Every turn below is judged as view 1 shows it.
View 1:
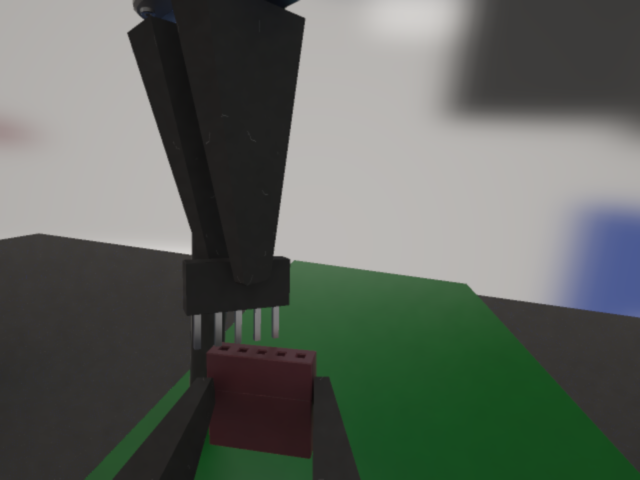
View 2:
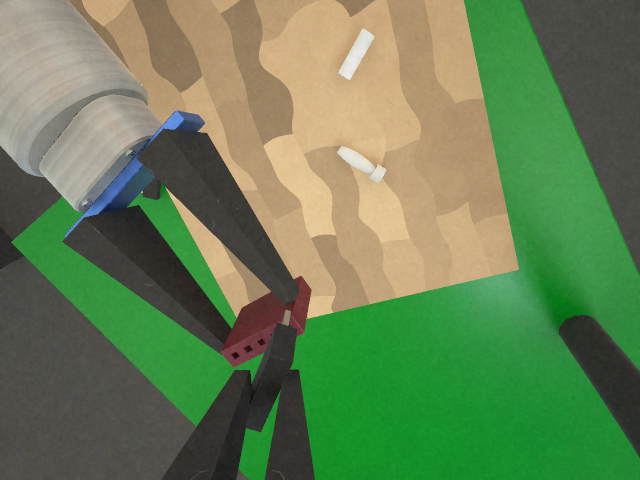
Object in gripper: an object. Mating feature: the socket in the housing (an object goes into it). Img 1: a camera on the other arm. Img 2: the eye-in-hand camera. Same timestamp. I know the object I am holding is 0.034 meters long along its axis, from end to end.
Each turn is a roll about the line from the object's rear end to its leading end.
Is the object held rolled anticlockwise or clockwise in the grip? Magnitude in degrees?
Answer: Clockwise, 21.7 deg
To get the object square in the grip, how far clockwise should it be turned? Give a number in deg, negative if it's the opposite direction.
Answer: -21.7
